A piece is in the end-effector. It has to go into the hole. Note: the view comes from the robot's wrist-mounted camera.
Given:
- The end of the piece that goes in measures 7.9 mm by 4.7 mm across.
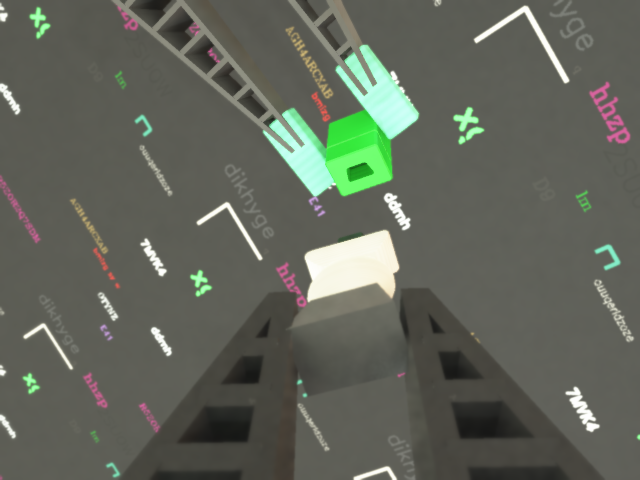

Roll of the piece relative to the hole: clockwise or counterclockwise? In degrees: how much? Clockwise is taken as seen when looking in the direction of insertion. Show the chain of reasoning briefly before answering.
Across its tip, its midline runs from (336, 248) to (368, 239)
Matched to the hole, that would run from (337, 249) to (367, 237)
So it's rolled about 6° clockwise
=> Clockwise, 6°
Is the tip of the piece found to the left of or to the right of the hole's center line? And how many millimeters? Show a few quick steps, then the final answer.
Tip at (352, 243), hole at (358, 171)
Gap along the axis ≈ 39.7 mm
Pushed straight in, it lands at (355, 153)
Its miss has a component of 4.1 px left
Scale that way ≈ 3.44 px/mm
Offset = 4.1 / 3.44 = 1.2 mm
=> Left, 1.2 mm
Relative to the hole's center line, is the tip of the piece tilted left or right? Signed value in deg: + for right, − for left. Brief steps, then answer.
Tip at (352, 243)
50 mm back along its center line: (349, 346)
If it were straight, that would be at (346, 439)
The difference has a component of 1.0 px right
At about 6.3 px/mm, that's 1.0 / 6.3 = 0.2 mm
Its rear end leans asin(0.2 / 50) = 0° that way
=> 0
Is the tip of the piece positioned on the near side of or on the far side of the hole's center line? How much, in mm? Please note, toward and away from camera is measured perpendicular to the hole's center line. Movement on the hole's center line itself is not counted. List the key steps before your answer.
Tip at (352, 243), hole at (358, 171)
Gap along the axis ≈ 39.7 mm
Pushed straight in, it lands at (355, 153)
Its miss has a component of 18.4 px to the near side
Scale that way ≈ 2.92 px/mm
Offset = 18.4 / 2.92 = 6.3 mm
=> Near side, 6.3 mm
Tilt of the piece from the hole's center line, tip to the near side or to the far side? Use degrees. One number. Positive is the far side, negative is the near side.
23
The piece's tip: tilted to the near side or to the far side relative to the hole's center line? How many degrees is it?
Far side, 23°
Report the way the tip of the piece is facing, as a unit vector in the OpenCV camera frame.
[0.06, -0.30, 0.95]
